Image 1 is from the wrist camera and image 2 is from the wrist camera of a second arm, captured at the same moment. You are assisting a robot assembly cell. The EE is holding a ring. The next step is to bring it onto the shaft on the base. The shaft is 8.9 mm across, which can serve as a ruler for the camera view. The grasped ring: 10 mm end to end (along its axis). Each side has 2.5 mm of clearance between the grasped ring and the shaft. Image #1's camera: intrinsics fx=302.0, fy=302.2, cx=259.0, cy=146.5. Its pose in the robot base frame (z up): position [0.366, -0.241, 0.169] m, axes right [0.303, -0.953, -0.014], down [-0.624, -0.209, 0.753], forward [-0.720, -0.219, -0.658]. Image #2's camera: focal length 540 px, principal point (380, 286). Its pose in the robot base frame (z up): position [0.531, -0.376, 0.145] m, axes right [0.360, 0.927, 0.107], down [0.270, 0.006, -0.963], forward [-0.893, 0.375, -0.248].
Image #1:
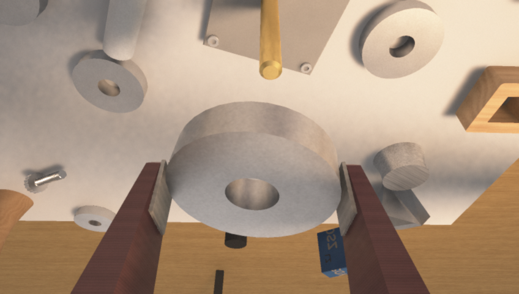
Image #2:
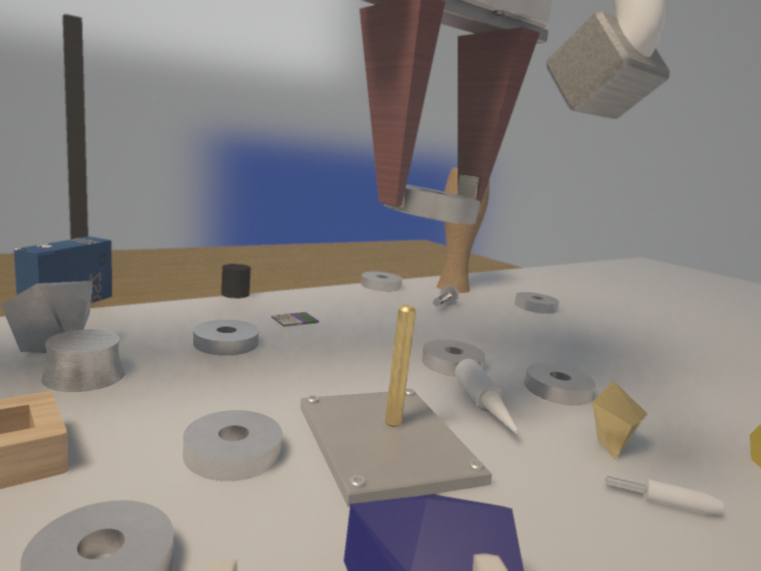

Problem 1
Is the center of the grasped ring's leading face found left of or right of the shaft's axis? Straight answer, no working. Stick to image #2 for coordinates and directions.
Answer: right
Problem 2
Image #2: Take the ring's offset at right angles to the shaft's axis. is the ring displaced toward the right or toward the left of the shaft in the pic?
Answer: toward the right
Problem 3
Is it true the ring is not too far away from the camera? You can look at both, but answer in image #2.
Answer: No
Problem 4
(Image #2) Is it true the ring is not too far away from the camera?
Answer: No
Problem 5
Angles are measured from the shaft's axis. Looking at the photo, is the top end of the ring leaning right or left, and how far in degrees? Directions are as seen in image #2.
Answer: Right, 5.2°
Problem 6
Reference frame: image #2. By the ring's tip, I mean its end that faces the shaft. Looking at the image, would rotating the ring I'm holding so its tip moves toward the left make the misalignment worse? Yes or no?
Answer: Yes
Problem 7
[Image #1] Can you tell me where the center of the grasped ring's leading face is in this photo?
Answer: (256, 164)
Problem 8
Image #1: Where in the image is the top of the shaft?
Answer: (270, 72)
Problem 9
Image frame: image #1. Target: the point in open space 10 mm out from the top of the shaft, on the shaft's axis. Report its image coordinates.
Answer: (270, 88)
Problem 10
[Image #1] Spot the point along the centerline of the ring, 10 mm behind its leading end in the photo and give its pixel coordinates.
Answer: (252, 194)
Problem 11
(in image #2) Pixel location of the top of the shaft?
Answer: (407, 306)
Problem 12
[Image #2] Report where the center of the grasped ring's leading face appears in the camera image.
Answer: (428, 213)
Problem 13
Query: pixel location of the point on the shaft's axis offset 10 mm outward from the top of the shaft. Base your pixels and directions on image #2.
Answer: (410, 286)
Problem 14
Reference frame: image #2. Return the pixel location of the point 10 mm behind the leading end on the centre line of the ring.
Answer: (433, 192)
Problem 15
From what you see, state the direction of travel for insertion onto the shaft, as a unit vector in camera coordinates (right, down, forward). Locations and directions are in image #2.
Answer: [-0.11, 0.96, 0.25]
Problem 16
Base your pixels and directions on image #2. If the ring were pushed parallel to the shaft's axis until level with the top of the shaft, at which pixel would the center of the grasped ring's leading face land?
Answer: (416, 306)
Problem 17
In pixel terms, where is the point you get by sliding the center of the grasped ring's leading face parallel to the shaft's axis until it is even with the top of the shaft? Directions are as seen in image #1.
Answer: (258, 68)
